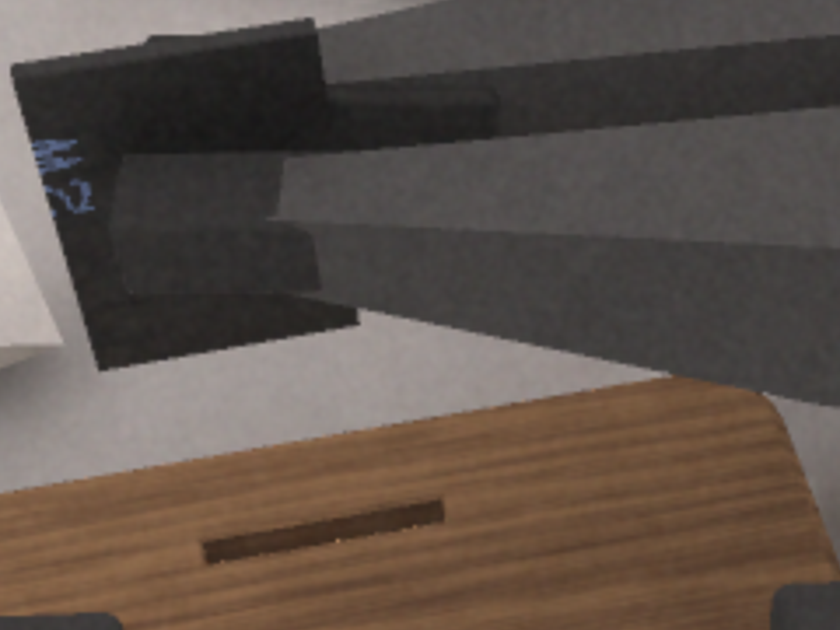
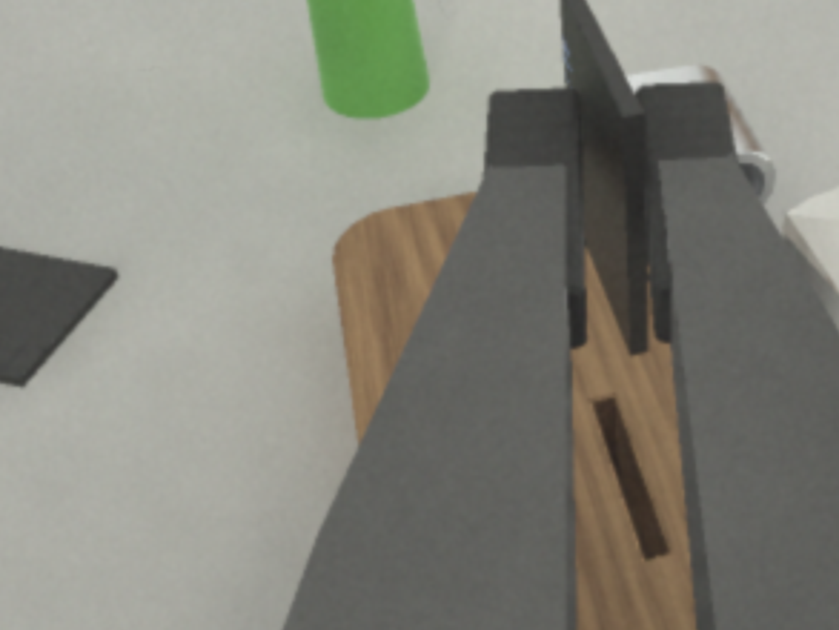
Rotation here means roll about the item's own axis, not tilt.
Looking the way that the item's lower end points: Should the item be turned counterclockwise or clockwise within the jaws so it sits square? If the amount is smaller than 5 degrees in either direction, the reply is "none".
clockwise

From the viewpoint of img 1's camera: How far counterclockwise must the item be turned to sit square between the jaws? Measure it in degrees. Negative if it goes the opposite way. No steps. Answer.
-14

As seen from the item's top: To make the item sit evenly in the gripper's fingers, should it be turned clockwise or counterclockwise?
clockwise

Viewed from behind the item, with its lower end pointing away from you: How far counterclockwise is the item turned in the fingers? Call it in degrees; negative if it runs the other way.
14

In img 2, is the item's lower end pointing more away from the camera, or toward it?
away
